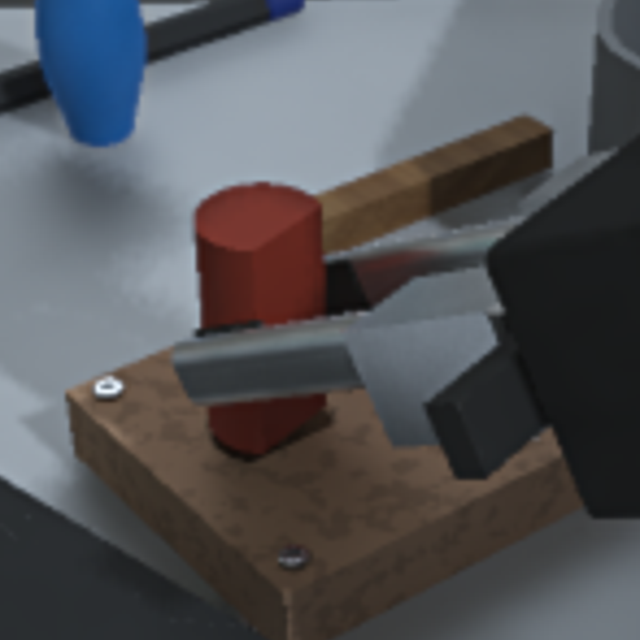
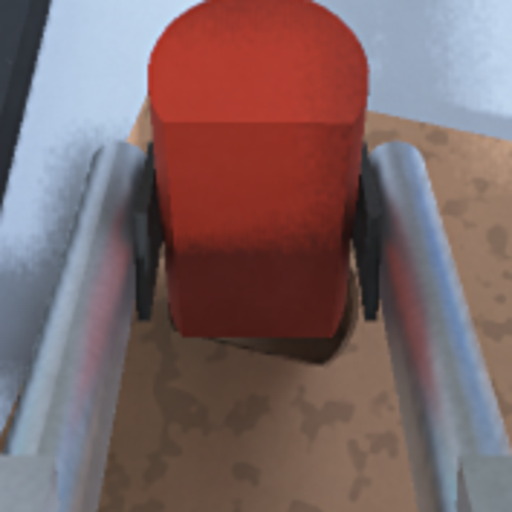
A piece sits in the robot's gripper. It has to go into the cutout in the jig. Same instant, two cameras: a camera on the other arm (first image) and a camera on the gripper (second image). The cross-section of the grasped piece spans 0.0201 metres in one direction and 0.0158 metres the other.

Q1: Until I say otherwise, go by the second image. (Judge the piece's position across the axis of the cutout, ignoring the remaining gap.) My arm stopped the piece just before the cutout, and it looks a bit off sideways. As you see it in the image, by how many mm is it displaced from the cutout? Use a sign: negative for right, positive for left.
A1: +0.8 mm
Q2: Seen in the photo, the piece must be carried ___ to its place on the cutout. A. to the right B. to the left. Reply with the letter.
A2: A
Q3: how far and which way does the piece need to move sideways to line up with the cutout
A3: 0.8 mm right
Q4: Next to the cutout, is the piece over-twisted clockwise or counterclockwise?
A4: counterclockwise
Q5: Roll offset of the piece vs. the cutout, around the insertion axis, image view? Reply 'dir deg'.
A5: ccw 15.2
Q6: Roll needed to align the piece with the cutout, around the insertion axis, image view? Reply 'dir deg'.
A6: cw 15.2
